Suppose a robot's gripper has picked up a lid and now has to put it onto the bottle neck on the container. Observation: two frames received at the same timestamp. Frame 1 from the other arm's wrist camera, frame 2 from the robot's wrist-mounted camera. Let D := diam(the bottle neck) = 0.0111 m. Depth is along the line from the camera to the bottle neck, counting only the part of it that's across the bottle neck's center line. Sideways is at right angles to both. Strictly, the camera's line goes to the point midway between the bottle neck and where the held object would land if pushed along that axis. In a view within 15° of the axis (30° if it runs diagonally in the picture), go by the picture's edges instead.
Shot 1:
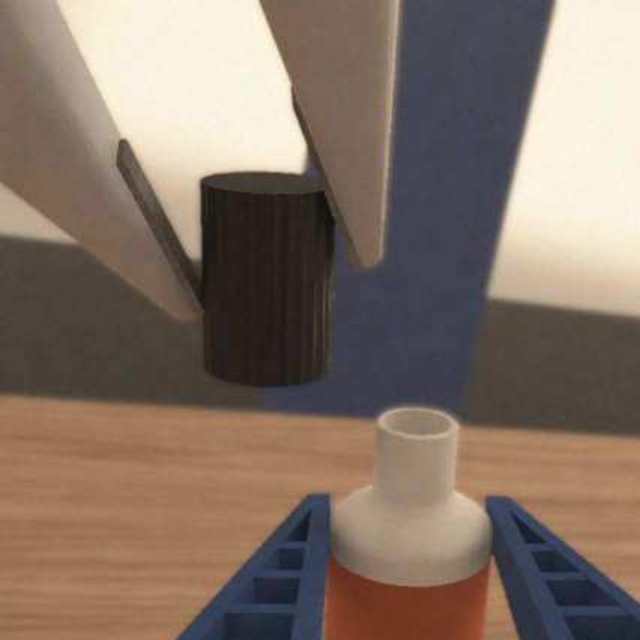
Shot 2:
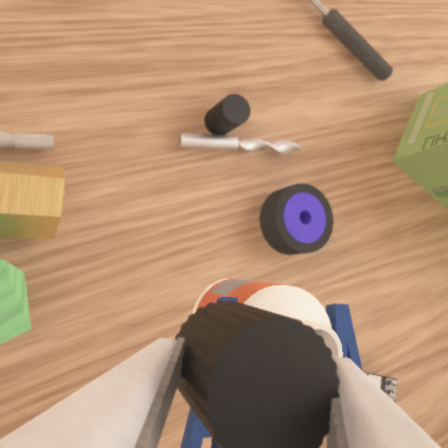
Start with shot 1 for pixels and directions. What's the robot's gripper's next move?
Move the lid 20.2 mm right and 0.9 mm towards the camera. Then guide it straight on.
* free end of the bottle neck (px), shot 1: [417, 422]
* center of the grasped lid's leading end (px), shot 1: [267, 366]
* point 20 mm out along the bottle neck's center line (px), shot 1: [427, 275]
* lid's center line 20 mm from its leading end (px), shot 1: [268, 213]
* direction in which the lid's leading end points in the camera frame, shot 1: [-0.05, 0.91, 0.40]
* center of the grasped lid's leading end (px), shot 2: [222, 354]
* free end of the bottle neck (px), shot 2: [316, 355]
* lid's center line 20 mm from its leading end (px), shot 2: [265, 384]
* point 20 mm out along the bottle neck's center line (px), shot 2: [375, 379]
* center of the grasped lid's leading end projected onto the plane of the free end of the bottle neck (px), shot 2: [212, 347]
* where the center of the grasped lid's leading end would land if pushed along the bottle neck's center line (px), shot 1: [267, 413]
